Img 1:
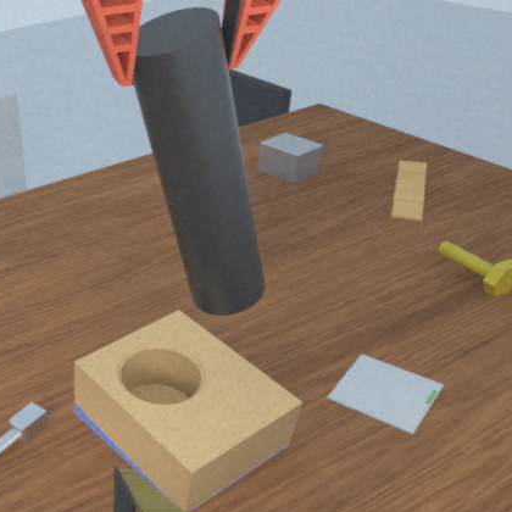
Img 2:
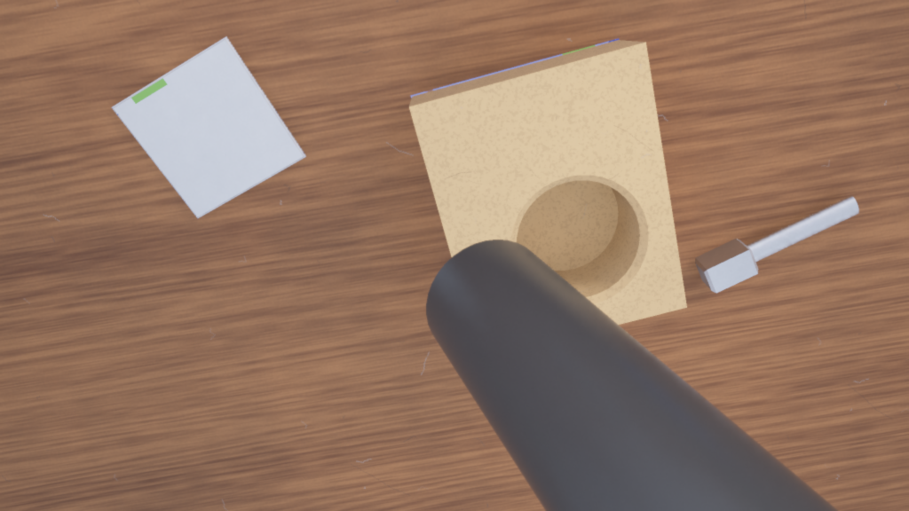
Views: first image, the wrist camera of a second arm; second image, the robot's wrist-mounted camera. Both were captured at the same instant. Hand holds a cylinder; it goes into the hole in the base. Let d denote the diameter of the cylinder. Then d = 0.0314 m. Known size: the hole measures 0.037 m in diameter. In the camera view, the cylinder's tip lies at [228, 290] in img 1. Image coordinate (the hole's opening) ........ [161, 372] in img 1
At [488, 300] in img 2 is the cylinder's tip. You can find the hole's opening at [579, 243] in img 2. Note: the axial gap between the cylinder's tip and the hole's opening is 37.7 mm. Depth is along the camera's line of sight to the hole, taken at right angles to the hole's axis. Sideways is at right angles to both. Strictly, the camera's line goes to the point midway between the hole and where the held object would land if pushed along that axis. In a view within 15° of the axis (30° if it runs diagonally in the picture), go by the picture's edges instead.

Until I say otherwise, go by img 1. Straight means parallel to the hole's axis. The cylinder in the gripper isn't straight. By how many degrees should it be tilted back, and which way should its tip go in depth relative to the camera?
7°, tip toward the camera
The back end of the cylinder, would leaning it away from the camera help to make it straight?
Yes
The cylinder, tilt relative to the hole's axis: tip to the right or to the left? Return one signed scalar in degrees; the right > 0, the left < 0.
17
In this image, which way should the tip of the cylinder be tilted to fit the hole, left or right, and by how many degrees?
Left, 17 degrees
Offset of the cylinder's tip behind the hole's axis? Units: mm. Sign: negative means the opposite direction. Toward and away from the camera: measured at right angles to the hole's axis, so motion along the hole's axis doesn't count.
18.2
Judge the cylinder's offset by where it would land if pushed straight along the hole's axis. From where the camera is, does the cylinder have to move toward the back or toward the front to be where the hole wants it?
front
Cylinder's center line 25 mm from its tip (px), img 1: [218, 245]
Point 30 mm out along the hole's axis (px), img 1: [166, 322]
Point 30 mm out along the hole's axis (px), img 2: [604, 280]
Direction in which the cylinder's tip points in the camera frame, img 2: [-0.34, -0.38, 0.86]
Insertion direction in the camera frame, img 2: [-0.04, -0.34, 0.94]
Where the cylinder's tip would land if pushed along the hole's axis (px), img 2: [478, 250]
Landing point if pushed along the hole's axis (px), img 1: [216, 353]
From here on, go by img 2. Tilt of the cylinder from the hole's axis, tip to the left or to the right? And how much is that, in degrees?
14° left
